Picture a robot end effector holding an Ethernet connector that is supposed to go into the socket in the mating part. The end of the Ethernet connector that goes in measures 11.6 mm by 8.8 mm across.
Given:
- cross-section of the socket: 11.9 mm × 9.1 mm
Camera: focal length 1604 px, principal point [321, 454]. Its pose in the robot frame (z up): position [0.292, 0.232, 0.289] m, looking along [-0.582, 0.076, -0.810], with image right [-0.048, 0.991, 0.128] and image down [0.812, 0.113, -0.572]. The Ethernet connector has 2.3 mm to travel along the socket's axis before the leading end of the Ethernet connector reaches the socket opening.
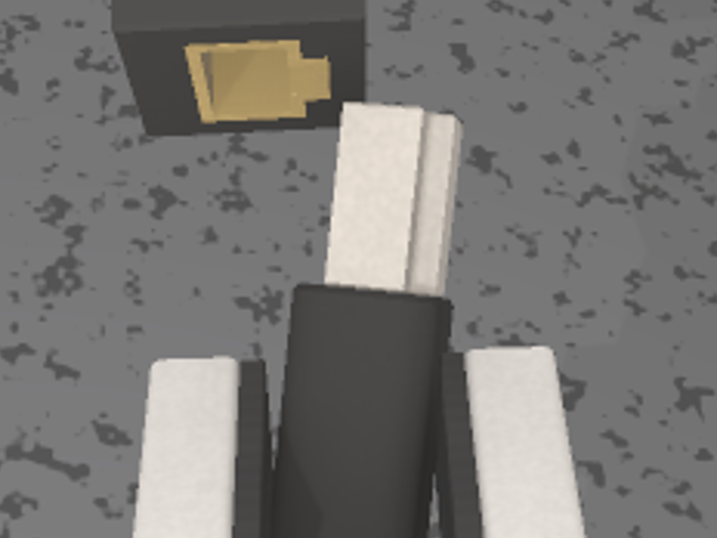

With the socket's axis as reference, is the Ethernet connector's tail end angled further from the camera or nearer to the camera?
Further
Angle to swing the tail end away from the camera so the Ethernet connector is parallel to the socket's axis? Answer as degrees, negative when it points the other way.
-19
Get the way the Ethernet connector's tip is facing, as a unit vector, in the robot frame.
[-0.75, -0.02, 0.66]
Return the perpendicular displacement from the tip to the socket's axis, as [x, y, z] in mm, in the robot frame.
[1.9, -12.3, 0.2]
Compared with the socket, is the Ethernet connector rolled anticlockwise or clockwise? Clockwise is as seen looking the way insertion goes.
Anticlockwise
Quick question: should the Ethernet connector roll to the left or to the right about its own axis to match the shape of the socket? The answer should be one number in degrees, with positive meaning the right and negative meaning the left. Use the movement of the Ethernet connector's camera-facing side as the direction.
+10
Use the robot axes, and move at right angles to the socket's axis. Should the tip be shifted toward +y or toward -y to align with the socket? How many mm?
-y, 12 mm
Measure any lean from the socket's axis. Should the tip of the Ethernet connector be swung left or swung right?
It should be swung left.
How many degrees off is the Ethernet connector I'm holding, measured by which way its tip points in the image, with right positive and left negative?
9°
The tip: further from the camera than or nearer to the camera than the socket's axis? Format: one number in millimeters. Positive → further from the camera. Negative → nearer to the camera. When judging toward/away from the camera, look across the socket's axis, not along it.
+2
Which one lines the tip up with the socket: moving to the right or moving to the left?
Left
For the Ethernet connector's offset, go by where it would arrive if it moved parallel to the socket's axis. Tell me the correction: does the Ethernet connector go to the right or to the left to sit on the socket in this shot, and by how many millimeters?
To the left, 12 millimeters
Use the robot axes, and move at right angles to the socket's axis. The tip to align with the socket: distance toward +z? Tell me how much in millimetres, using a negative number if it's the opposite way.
0
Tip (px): [395, 113]
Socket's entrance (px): [248, 82]
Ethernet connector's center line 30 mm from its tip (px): [357, 464]
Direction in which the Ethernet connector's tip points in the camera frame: [0.10, -0.99, -0.10]
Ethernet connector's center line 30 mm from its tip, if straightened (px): [414, 459]
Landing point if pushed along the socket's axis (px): [393, 88]
